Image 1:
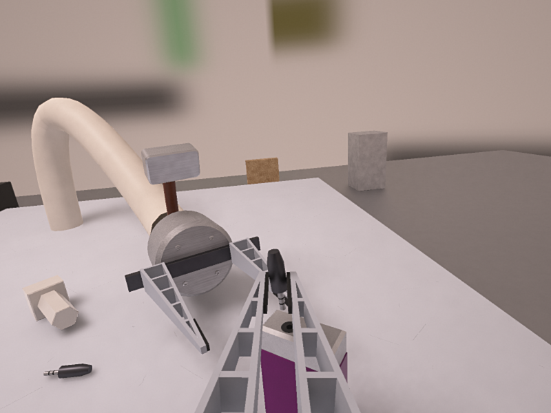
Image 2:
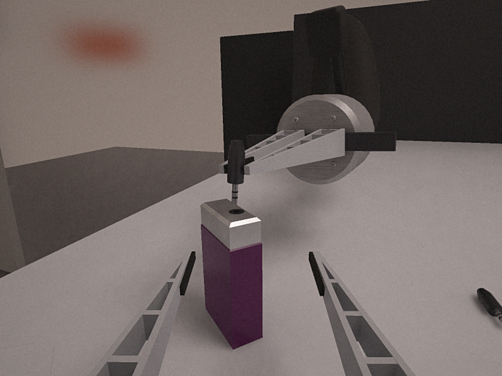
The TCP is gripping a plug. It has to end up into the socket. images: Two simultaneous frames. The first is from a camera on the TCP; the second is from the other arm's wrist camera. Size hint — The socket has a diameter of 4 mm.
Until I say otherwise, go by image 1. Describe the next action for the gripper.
Swing the plug's upper end 5° right, pivoting on its leading end. Move the plug 3 mm right and 7 mm towards the camera. Then slide it straight in.
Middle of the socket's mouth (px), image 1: (289, 327)
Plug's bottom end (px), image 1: (283, 309)
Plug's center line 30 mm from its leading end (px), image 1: (275, 264)
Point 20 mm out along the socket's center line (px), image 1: (287, 297)
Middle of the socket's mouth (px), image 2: (236, 211)
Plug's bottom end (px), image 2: (234, 204)
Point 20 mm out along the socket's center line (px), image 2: (235, 180)
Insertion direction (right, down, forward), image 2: [0.02, 0.97, 0.26]
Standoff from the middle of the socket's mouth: 7 mm
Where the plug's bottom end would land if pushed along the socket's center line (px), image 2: (234, 215)
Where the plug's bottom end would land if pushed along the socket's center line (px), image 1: (283, 319)
